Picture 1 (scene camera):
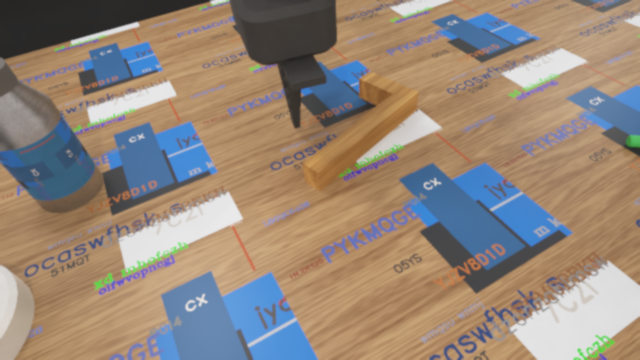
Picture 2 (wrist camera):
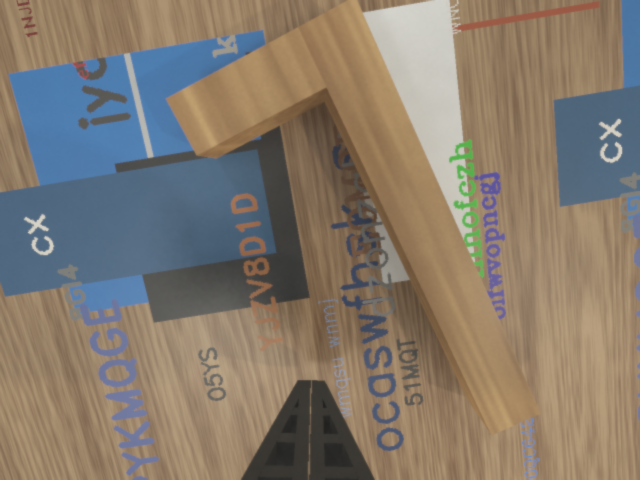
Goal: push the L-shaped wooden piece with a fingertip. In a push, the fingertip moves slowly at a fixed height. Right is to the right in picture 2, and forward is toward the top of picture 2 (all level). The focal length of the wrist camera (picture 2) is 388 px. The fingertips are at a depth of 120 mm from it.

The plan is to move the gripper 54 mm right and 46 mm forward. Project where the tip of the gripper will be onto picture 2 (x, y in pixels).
(494, 240)

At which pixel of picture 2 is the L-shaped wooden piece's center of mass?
(383, 202)

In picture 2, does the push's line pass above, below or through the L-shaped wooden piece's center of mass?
Below it

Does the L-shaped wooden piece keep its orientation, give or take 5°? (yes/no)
no
